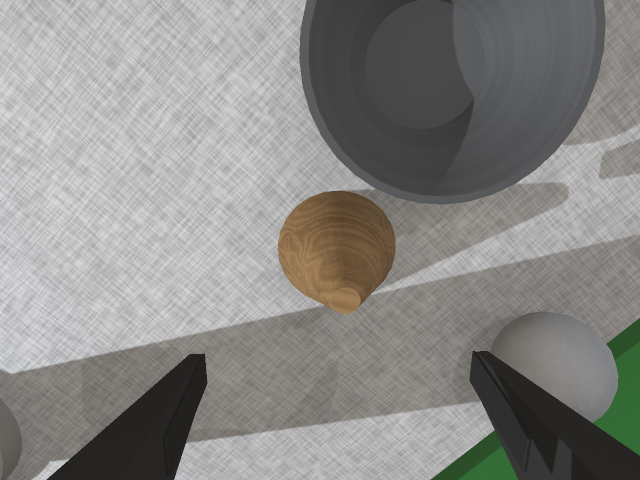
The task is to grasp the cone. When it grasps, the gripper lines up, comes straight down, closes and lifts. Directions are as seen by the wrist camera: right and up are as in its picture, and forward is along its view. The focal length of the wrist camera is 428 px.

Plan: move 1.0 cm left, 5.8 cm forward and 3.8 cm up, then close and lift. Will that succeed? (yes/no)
no

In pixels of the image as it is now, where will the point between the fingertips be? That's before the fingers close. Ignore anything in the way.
(311, 242)

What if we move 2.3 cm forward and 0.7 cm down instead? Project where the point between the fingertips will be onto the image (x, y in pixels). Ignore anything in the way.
(336, 367)

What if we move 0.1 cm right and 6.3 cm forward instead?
(334, 325)

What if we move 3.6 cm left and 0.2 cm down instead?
(222, 374)

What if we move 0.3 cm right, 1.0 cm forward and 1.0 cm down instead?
(347, 386)

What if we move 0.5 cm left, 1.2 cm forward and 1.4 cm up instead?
(321, 314)

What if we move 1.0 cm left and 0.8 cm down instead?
(306, 394)

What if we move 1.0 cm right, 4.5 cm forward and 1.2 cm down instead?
(359, 363)
